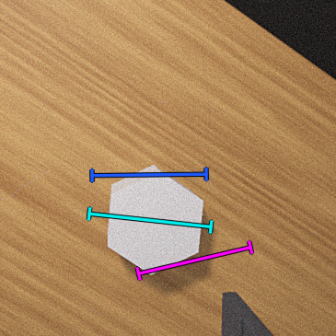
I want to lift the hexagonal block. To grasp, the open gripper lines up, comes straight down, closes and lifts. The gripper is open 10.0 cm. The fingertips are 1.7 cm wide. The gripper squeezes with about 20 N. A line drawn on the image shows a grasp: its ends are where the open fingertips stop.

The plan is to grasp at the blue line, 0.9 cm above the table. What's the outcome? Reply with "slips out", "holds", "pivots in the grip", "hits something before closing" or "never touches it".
slips out
